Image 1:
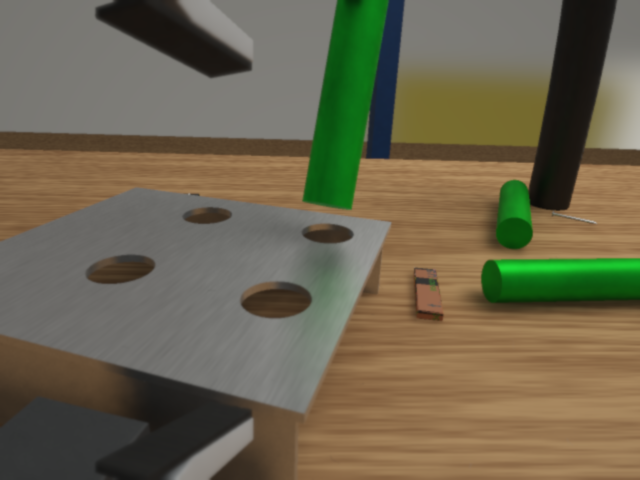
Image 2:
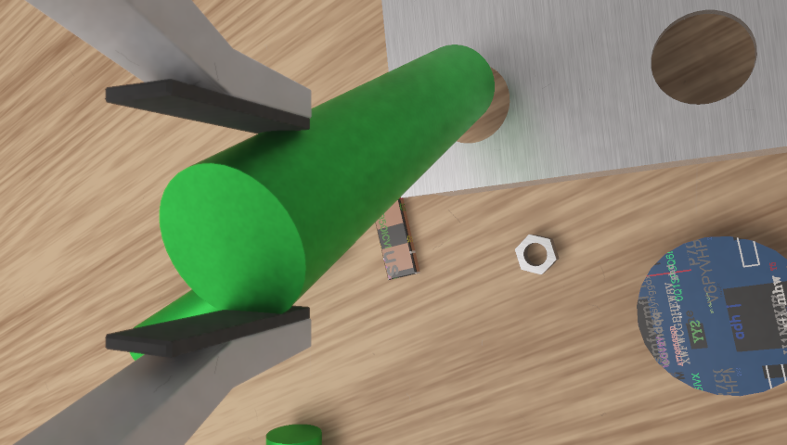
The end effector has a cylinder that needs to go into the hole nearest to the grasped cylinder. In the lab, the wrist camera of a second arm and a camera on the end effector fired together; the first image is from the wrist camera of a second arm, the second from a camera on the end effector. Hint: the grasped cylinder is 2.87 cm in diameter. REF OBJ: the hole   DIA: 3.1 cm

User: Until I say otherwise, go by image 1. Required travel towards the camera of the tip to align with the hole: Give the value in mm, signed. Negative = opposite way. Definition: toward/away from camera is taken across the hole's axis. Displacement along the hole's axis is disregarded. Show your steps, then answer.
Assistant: Image 1: tip at (326, 205), hole at (327, 233)
Image 2: tip at (455, 86), hole at (470, 103)
Let g be the gap along the axis, d the offset away from image 1's camera, and s the offset to the right in image 1
s ≈ -1.1 mm
In image 1 it looks 15.6 mm out along the axis: 0.93 g + 0.38 d = 15.6
In image 2 it looks 7.7 mm out along the axis: 0.35 g - 0.77 d + 0.54 s = 7.7
Solving: g = 17.9 mm, d = -2.7 mm
Answer: -2.7
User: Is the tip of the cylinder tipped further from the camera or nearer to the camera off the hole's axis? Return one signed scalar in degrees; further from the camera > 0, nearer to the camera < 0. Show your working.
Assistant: If it were straight, the cylinder would be seen about 71° from end-on
It's seen about 93° from end-on
Its tail end leans 93 - 71 = 22° further from the camera, so its tip points nearer to the camera
Answer: -22
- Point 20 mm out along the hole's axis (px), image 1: (329, 200)
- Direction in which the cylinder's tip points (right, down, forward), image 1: [-0.17, 0.98, 0.02]
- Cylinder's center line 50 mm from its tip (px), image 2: (405, 121)
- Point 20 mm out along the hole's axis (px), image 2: (453, 92)
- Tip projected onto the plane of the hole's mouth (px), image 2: (470, 95)
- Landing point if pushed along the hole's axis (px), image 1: (325, 234)
